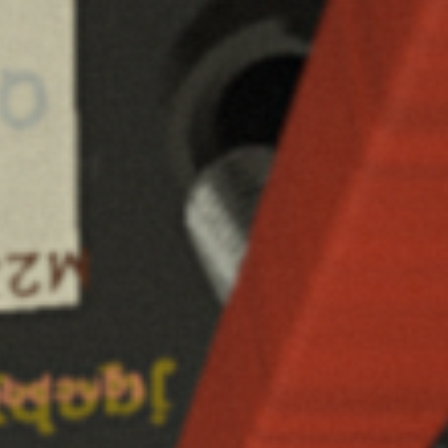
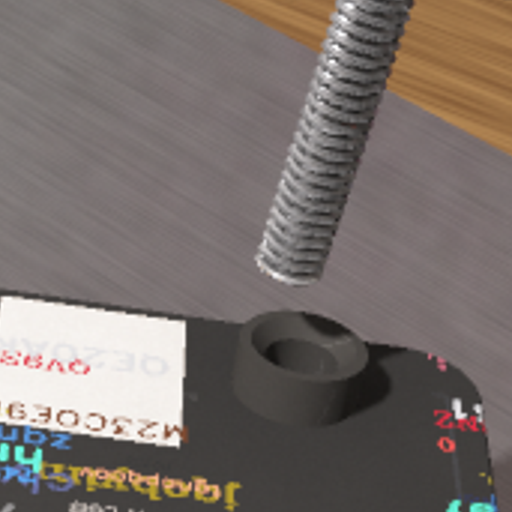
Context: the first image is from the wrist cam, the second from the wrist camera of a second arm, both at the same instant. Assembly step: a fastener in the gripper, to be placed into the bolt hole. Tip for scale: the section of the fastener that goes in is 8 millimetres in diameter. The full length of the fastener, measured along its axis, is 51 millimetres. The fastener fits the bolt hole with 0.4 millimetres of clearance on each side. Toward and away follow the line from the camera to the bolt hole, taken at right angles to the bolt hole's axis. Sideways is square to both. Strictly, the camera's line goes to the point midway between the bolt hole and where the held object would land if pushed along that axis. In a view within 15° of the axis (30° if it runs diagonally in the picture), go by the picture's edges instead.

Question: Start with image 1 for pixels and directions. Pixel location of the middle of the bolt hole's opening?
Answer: (283,125)

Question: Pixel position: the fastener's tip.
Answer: (245,201)

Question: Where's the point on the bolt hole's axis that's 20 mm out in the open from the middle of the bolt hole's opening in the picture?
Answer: (328,266)

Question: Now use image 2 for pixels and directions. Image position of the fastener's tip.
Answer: (288,268)

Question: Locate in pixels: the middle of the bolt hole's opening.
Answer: (304,345)

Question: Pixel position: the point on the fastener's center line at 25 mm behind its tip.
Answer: (356,59)

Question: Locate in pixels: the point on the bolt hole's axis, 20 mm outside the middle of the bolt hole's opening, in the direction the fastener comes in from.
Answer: (337,187)

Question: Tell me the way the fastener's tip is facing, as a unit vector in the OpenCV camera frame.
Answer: [-0.25, 0.71, 0.66]

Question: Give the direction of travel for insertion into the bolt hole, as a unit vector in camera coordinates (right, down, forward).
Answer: [-0.15, 0.72, 0.68]

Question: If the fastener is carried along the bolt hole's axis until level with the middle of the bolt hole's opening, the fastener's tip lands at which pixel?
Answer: (273,342)

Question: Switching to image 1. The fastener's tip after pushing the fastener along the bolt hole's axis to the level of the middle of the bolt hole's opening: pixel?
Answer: (227,136)

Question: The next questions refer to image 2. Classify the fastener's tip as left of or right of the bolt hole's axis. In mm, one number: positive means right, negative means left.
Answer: -4

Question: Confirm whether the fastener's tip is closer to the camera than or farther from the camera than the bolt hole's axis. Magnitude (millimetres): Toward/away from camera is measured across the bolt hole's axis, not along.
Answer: closer, 1 mm

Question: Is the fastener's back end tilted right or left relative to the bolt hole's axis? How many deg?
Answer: right, 6.0°

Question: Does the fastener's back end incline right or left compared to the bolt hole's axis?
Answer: right
